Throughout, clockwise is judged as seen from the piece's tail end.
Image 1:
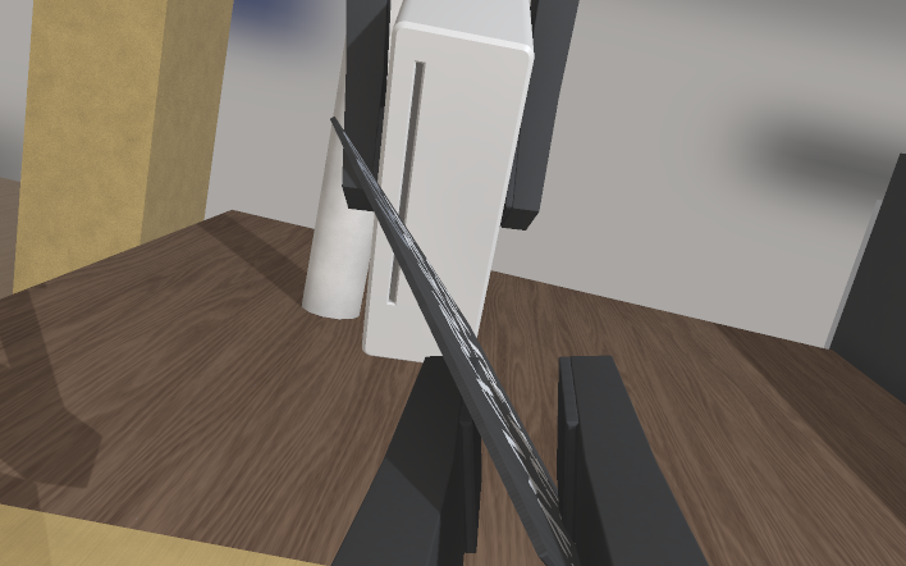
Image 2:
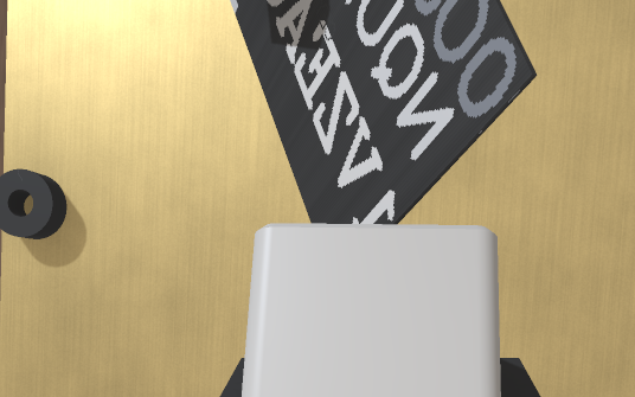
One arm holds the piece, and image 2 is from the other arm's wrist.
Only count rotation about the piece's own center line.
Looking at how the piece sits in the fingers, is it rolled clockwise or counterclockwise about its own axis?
counterclockwise
